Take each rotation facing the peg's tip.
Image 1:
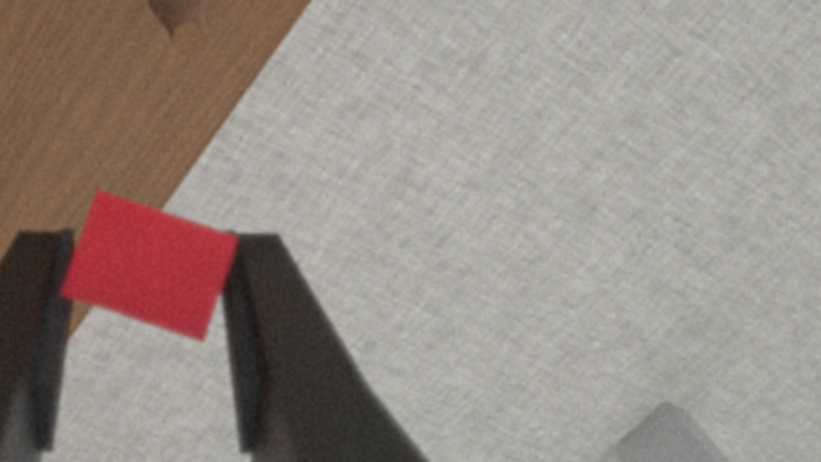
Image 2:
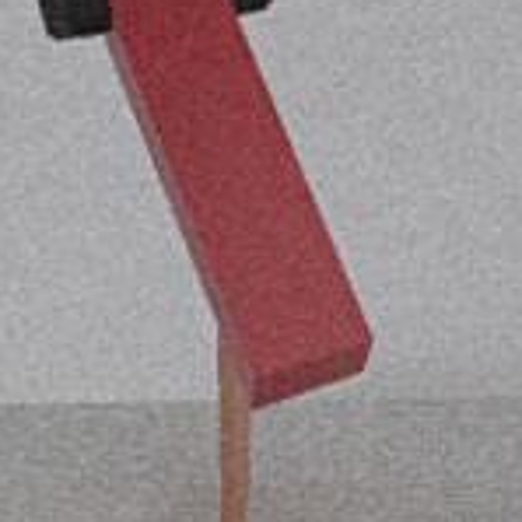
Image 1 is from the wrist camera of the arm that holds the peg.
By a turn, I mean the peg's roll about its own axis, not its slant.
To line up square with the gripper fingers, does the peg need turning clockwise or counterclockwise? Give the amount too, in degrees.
18° clockwise

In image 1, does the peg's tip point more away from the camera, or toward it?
Away
